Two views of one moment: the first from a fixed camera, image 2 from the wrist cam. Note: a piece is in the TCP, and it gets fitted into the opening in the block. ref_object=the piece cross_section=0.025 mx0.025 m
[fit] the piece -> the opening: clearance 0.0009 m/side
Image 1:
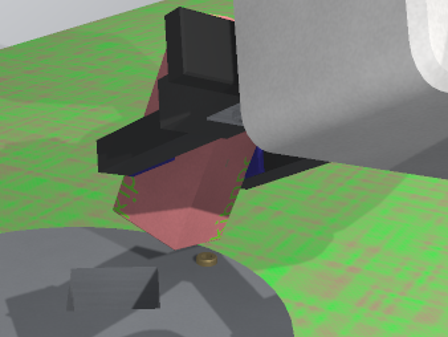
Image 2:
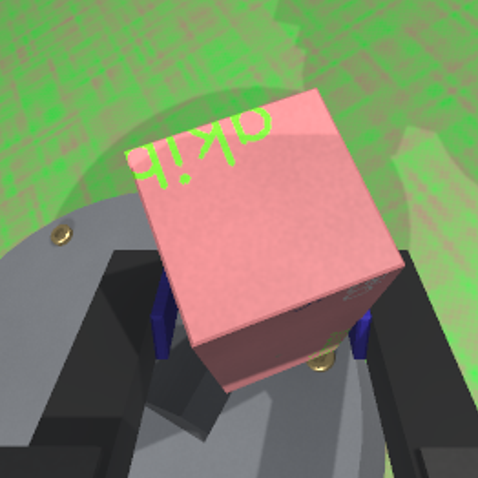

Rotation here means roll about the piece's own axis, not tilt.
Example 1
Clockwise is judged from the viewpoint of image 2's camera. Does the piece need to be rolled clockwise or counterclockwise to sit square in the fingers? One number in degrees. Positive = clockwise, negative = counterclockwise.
21
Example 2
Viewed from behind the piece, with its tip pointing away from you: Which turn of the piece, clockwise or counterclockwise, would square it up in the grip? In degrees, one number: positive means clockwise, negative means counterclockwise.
21
